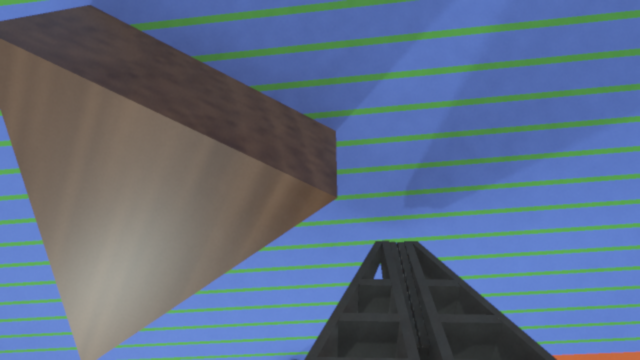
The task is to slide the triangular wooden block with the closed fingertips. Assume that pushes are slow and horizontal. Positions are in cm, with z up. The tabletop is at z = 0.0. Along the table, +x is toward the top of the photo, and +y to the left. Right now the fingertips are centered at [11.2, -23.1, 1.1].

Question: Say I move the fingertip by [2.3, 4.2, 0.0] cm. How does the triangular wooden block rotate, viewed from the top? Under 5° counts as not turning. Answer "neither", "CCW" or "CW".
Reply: CCW

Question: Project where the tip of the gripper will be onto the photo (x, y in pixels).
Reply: [233, 176]

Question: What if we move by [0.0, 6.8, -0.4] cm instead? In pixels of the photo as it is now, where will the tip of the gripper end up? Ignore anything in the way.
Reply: [156, 237]

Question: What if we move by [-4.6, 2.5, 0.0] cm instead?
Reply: [308, 356]

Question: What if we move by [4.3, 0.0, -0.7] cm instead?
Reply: [408, 88]

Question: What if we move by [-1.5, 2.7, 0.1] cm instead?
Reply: [297, 292]
